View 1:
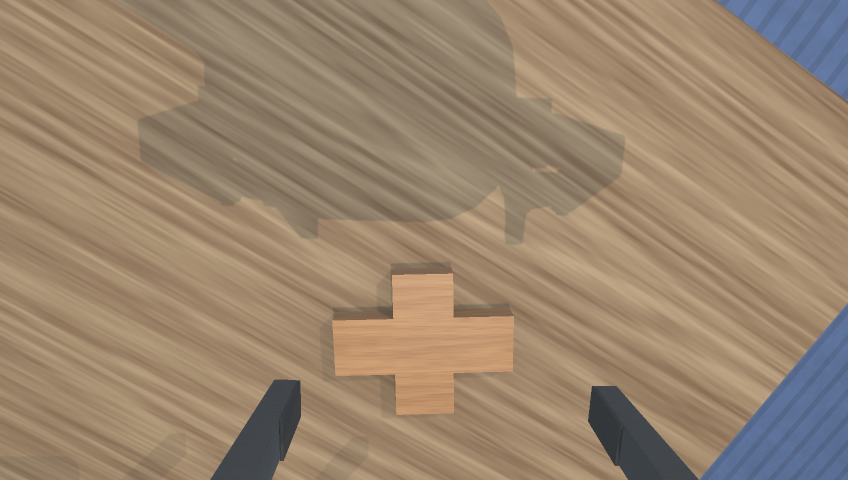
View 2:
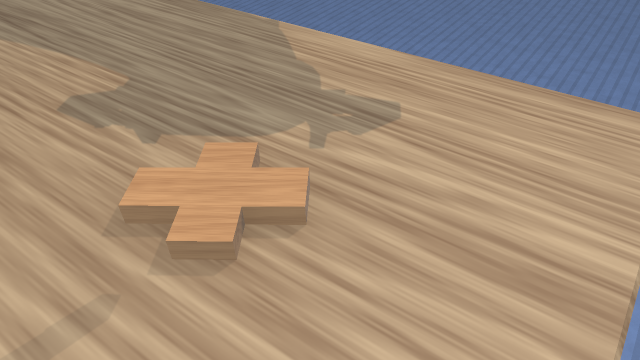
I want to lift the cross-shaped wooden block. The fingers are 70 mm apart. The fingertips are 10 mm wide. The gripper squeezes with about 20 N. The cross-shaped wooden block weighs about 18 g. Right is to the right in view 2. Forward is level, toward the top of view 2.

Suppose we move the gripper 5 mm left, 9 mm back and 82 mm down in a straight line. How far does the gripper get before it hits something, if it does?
All the way
